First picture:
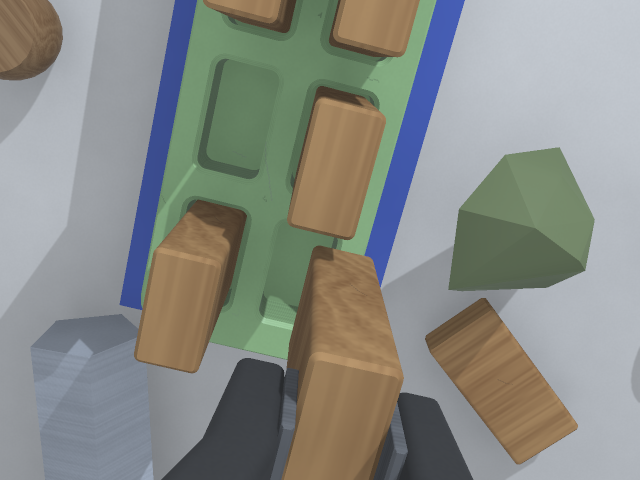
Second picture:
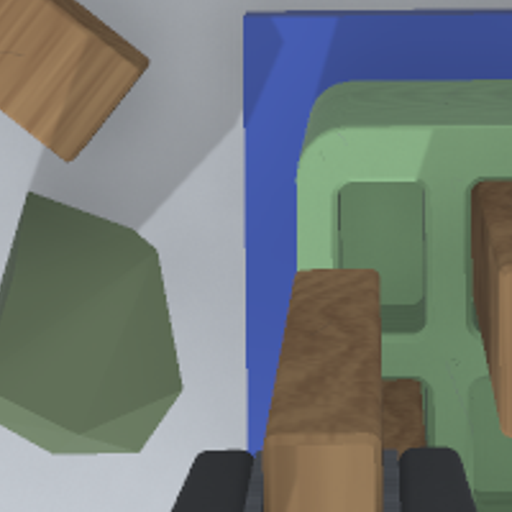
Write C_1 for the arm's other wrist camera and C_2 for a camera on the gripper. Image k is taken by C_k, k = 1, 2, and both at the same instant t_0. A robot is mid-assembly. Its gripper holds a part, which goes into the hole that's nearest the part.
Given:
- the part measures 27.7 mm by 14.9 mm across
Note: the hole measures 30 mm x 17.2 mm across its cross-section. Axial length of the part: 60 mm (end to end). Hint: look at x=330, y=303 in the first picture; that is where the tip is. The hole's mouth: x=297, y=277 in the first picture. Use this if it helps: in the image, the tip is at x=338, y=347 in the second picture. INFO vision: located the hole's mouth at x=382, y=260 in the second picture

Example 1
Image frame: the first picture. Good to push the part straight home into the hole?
No. Move the part 8.8 mm left and 3.3 mm away from the camera. Then guide it straight in.
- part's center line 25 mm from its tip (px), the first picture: x=332, y=347
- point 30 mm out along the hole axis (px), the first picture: x=293, y=317
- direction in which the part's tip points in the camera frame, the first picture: [0.00, -0.27, 0.96]
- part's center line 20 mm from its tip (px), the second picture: x=334, y=400
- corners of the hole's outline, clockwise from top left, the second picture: x=337, y=183, x=425, y=183, x=427, y=336, x=339, y=337
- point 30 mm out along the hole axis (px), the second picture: x=383, y=320
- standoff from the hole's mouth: 28.5 mm
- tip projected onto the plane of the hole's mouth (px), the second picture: x=342, y=286
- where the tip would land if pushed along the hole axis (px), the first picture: x=328, y=267
